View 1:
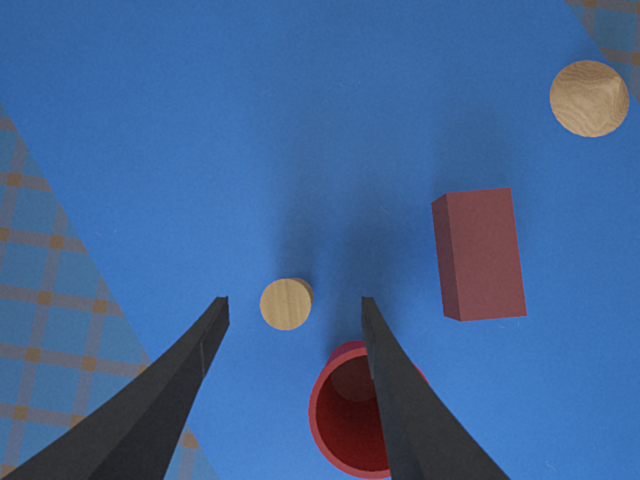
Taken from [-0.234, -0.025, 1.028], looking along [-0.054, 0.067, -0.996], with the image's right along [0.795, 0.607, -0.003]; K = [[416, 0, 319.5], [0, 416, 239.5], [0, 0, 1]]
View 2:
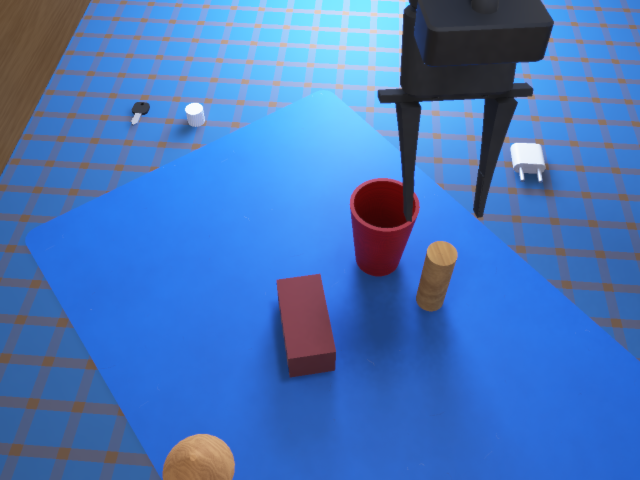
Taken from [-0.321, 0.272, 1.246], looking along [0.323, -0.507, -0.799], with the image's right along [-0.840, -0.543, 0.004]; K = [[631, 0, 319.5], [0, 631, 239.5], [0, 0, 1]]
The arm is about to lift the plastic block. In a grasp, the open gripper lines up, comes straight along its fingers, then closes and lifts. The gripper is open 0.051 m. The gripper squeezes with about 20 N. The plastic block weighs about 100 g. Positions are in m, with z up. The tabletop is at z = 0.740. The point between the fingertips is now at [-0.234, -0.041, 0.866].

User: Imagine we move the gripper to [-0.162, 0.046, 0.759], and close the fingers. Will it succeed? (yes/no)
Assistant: yes
